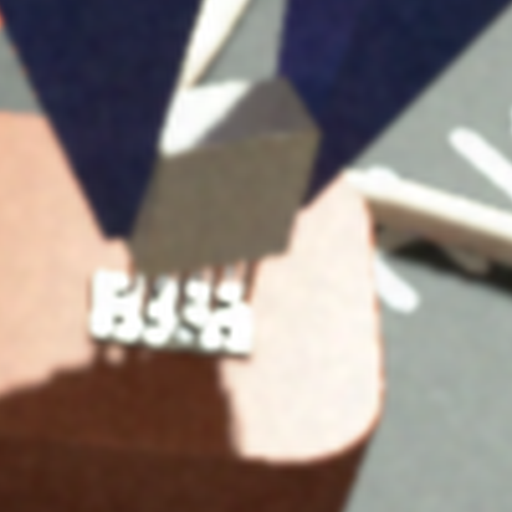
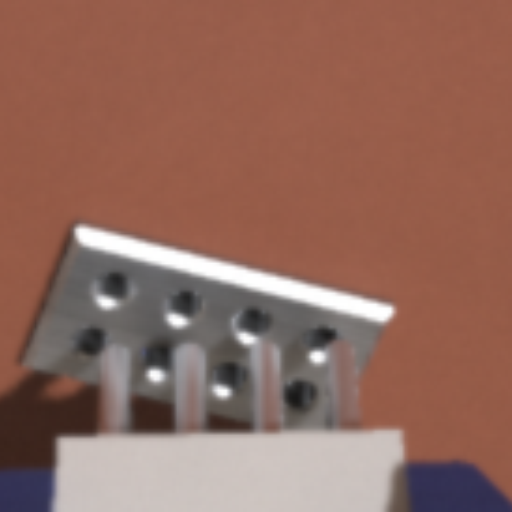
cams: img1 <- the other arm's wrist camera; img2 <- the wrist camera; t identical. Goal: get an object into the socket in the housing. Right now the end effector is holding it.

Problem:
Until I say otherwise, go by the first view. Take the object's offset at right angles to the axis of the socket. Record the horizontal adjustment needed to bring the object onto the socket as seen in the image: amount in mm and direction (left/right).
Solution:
1.0 mm left
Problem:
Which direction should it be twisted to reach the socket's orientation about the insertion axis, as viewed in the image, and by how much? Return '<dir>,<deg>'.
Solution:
clockwise,20
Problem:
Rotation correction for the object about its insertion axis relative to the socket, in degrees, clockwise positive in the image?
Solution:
+20
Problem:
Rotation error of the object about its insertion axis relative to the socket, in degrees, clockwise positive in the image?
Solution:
-20
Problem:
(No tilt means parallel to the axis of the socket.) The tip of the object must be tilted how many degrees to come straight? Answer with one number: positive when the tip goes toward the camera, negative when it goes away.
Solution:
-2°
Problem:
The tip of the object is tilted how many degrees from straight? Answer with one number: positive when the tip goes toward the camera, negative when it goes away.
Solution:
+2°
